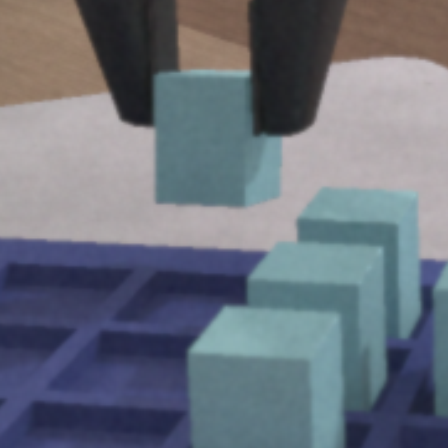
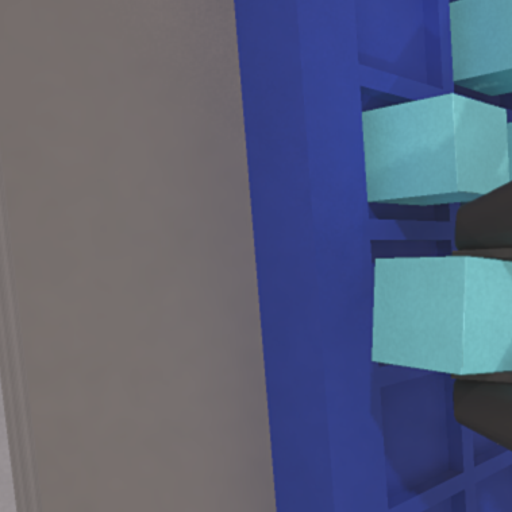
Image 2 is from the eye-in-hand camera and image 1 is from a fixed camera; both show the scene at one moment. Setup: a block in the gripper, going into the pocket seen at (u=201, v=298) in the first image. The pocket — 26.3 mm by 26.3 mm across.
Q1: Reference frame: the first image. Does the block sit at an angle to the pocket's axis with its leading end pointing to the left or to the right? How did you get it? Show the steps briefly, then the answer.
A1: Leading end at (219,200)
20 mm back along its center line: (219,96)
If it were straight, that would be at (214,99)
The difference has a component of 5.0 px to the right
At about 5.29 px/mm, that's 5.0 / 5.29 = 0.9 mm
Its back end leans asin(0.9 / 20) = 3° that way, so its leading end points to the left
Final answer: left
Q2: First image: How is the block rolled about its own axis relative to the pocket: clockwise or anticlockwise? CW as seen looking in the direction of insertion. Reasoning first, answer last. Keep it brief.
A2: Across its leading end, its midline runs from (175,198) to (263,202)
Matched to the pocket, that would run from (173,198) to (265,201)
So it's rolled about 6° clockwise
Final answer: clockwise
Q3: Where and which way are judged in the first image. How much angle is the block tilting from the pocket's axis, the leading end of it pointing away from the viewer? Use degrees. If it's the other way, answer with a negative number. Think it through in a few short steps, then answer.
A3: Leading end at (219,200)
20 mm back along its center line: (219,96)
If it were straight, that would be at (214,99)
The difference has a component of 5.0 px away from the viewer
At about 1.34 px/mm, that's 5.0 / 1.34 = 3.7 mm
Its back end leans asin(3.7 / 20) = 11° that way, so its leading end points toward the viewer
Final answer: -11
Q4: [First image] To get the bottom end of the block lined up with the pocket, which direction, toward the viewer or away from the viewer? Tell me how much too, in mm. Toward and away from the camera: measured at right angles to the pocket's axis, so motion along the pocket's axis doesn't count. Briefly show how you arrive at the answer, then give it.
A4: The first image: leading end at (219,200), pocket at (201,298)
The second image: leading end at (414,310), pocket at (417,299)
Let g be the gap along the axis, d the offset away from the first image's camera, and s the offset to the right in the first image
s ≈ 4.3 mm
In the first image it looks 18.6 mm out along the axis: 0.93 g + 0.36 d = 18.6
In the second image it looks -0.6 mm out along the axis: 0.75 g - 0.61 d - 0.25 s = -0.6
Solving: g = 13.8 mm, d = 16.1 mm
Final answer: toward, 16.1 mm
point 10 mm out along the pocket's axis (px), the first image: (198,247)
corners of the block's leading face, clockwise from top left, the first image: (155,203), (195,192), (281,196), (245,208)
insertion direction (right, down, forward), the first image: [0.01, 0.96, 0.28]
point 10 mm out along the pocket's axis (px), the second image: (453,299)
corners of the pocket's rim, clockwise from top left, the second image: (370,239), (451,239), (457,349), (378,367)
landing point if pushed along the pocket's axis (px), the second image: (362,310)
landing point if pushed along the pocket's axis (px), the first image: (222,267)
